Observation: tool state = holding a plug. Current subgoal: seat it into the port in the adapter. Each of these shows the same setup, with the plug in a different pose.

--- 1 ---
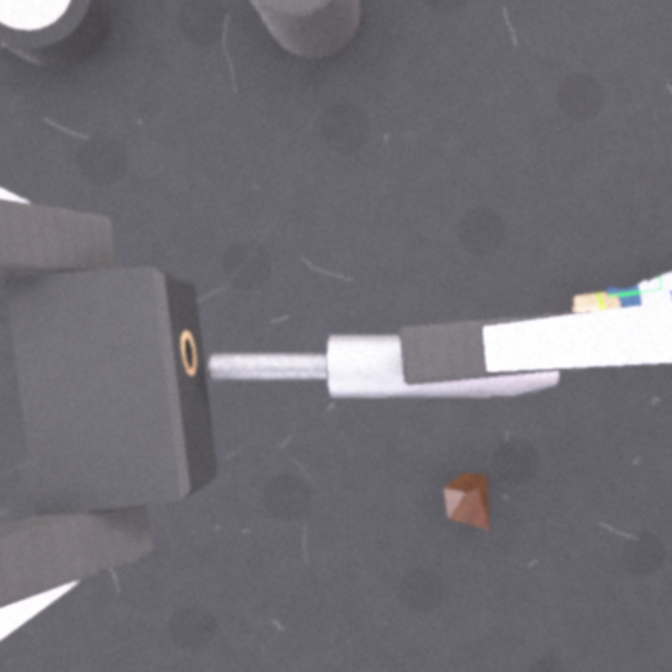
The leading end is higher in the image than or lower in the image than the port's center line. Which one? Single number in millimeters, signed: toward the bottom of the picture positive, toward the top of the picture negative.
2.3

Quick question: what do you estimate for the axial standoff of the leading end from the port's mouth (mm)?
2.0 mm

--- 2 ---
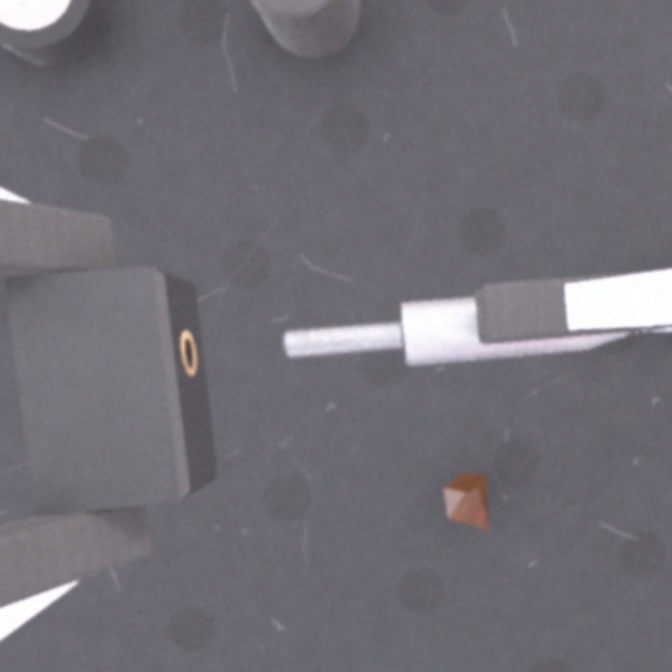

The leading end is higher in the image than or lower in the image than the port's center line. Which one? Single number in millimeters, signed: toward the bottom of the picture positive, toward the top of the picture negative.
0.0

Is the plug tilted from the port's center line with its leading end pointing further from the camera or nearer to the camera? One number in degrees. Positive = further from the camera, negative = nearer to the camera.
0

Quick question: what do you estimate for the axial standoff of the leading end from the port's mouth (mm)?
13.6 mm
